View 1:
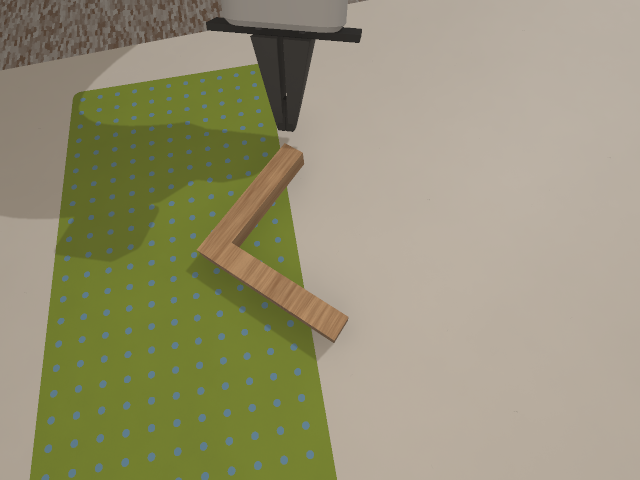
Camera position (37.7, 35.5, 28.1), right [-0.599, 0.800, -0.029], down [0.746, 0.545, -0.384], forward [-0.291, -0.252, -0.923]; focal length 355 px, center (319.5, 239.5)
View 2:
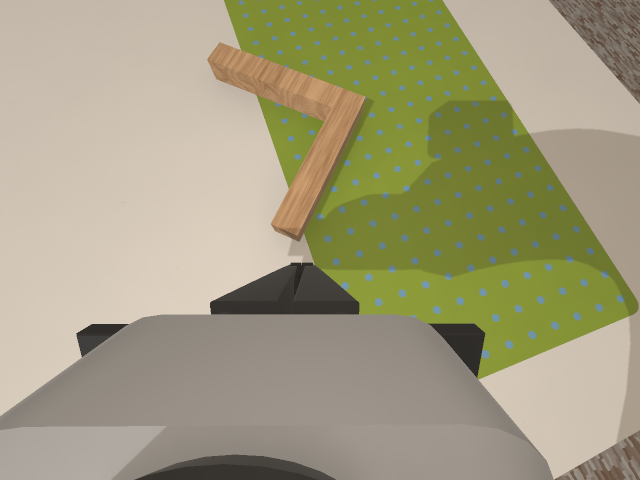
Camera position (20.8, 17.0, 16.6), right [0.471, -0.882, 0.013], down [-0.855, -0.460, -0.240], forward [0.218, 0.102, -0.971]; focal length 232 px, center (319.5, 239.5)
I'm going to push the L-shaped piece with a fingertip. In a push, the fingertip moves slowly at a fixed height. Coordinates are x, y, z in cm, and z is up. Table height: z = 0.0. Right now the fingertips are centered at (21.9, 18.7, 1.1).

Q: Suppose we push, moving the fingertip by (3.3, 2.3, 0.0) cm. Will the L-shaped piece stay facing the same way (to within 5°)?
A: Yes
